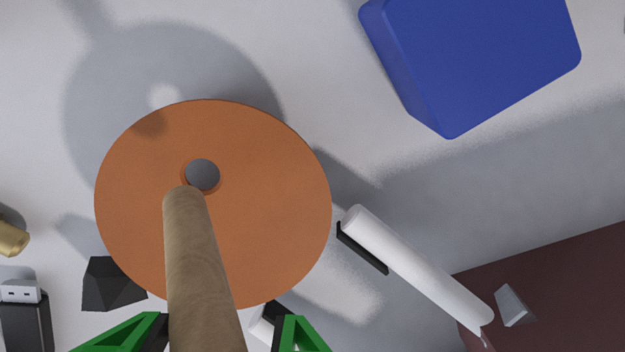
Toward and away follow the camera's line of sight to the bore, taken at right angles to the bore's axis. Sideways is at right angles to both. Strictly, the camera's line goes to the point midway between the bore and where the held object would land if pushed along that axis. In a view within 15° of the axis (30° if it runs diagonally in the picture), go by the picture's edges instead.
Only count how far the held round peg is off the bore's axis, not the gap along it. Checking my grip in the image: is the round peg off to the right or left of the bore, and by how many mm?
Left, 0.8 mm
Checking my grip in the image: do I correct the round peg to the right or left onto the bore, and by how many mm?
Right, 0.8 mm
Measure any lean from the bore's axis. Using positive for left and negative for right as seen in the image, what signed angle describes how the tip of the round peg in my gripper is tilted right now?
14°
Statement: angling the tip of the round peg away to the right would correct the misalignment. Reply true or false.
true
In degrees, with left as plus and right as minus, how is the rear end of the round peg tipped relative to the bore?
-14°
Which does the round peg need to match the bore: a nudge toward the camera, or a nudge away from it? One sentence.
It needs a nudge toward the camera.
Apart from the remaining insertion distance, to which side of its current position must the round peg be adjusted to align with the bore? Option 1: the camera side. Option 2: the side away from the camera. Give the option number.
1
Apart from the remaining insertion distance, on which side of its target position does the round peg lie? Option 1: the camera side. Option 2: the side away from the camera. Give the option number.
2
